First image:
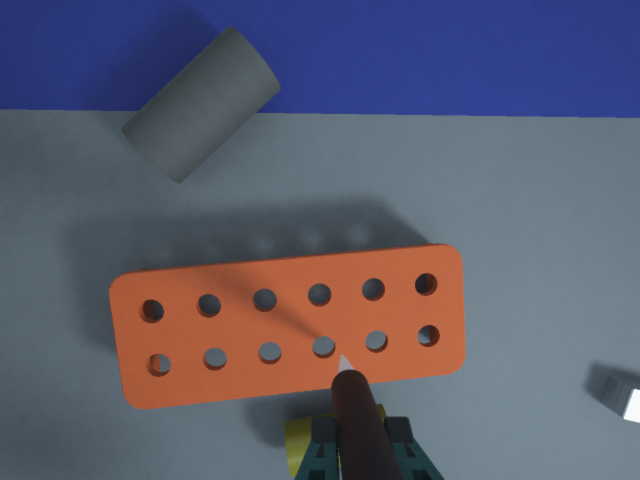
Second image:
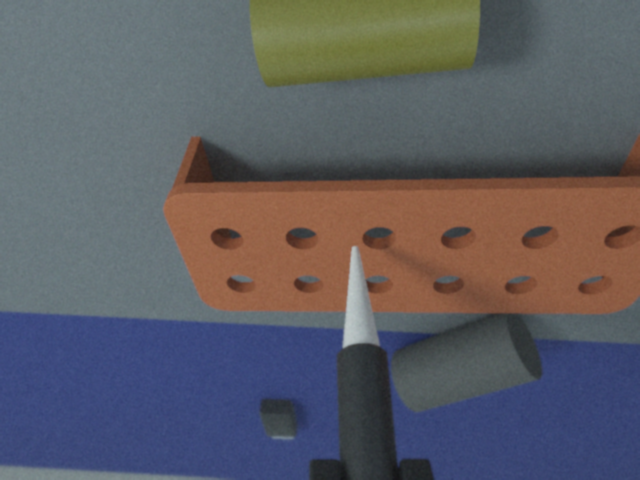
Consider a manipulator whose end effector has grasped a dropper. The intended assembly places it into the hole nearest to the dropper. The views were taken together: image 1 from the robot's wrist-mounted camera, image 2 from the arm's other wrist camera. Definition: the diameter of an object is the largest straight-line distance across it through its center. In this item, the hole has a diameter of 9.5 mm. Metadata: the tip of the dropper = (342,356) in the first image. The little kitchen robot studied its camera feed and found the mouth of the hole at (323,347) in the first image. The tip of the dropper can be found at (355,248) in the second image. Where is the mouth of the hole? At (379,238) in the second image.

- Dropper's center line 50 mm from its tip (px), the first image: (356,416)
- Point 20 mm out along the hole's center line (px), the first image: (329,368)
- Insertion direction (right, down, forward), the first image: [-0.08, -0.11, 0.99]
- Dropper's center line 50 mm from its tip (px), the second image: (367,441)
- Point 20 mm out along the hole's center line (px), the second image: (381,296)
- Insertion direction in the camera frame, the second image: [0.05, -0.75, 0.66]
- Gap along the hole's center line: 5.7 mm
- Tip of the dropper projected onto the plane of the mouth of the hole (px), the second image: (355,232)
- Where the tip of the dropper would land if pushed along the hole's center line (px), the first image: (340,351)
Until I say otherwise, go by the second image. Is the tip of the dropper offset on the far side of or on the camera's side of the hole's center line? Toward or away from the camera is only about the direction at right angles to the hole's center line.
Camera's side
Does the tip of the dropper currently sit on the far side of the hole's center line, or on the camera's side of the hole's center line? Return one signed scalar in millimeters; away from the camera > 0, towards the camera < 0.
-2.5
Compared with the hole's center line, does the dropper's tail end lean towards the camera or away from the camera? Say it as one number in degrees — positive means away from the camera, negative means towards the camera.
5.4
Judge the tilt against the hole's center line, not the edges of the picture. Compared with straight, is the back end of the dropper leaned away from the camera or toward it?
Away from the camera
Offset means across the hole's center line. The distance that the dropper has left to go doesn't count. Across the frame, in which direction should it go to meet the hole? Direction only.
right
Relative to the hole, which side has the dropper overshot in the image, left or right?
Left
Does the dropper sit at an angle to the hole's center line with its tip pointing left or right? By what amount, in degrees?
Left, 3.1°
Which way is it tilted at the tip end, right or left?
left
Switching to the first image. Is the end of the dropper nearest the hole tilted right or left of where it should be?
right
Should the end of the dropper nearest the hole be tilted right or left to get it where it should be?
left
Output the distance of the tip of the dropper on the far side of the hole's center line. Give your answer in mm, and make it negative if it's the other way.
3.6
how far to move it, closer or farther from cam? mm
closer, 3.6 mm
